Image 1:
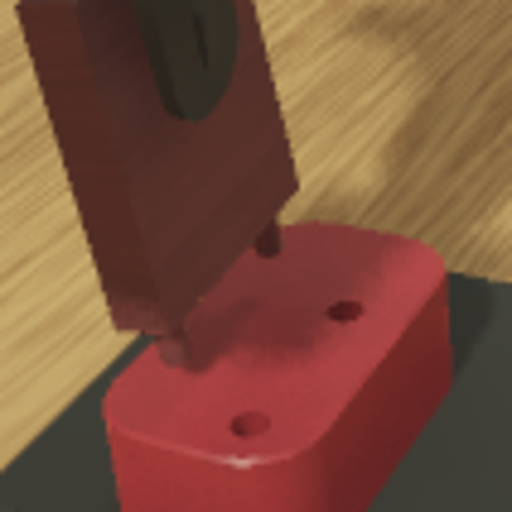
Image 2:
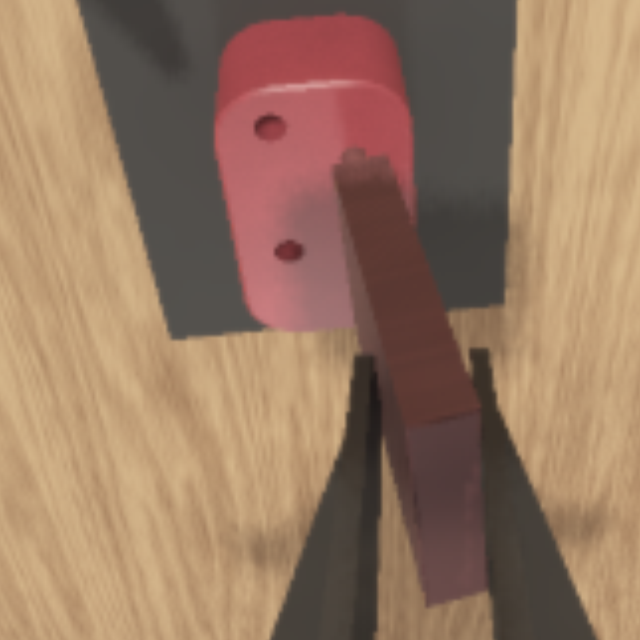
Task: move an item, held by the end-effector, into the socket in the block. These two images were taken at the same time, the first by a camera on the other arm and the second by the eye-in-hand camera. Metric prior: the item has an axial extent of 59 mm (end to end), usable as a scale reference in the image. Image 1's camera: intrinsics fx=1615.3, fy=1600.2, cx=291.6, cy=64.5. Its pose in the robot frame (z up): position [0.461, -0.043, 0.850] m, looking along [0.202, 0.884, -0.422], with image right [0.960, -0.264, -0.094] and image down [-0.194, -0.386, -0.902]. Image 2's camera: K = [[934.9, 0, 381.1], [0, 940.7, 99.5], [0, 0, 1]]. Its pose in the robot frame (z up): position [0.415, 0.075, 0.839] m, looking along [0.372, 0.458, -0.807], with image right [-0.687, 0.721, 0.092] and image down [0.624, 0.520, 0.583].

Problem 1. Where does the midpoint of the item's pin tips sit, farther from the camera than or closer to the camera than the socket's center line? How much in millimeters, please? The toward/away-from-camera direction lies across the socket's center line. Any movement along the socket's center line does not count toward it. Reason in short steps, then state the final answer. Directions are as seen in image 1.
Image 1: tip at [226, 303], socket at [300, 365]
Image 2: tip at [361, 220], socket at [280, 192]
Let g be the gap along the axis, d the offset away from image 1's camera, and s the offset to the right in image 1
s ≈ -9.7 mm
In image 1 it looks 10.4 mm out along the axis: 0.81 g + 0.58 d + 0.01 s = 10.4
In image 2 it looks 14.5 mm across the axis (right is positive): 0.63 d - 0.77 s = 14.5
Solving: g = 5.0 mm, d = 11.2 mm
Final answer: farther, 11.2 mm

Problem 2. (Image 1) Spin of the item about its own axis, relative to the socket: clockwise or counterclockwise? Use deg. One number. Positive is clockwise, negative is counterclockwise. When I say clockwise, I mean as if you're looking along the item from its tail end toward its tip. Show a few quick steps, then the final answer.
Across its tip, its midline runs from [213, 302] to [239, 304]
Matched to the socket, that would run from [214, 302] to [238, 305]
So it's rolled about 2° counterclockwise
Final answer: -2

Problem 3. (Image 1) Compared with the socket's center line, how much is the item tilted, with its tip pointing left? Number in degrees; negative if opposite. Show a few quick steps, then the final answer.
Tip at [226, 303]
20 mm back along its center line: [194, 189]
If it were straight, that would be at [211, 189]
The difference has a component of 16.4 px left
At about 6.87 px/mm, that's 16.4 / 6.87 = 2.4 mm
Its tail end leans asin(2.4 / 20) = 7° that way, so its tip points right
Final answer: -7

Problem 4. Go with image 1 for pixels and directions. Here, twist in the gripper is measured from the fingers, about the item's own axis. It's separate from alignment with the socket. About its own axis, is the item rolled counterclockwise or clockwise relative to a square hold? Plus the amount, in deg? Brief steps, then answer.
Across its tip, its midline runs from [213, 302] to [239, 304]
Square in the fingers, that would run from [213, 302] to [239, 304]
So it's rolled about 0°
Final answer: 0°

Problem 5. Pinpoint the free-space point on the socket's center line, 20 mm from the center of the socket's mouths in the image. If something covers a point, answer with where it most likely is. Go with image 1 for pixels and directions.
[287, 249]

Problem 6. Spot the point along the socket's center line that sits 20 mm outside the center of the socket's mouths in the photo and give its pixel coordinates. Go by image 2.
[280, 273]

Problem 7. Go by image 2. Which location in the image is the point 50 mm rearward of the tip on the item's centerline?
[433, 458]

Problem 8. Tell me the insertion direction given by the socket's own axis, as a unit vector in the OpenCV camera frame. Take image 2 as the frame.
[-0.09, -0.58, 0.81]

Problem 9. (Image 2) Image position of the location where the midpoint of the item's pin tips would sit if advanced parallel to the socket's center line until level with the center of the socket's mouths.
[359, 201]

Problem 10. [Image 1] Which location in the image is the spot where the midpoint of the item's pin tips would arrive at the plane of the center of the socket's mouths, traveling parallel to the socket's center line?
[230, 331]
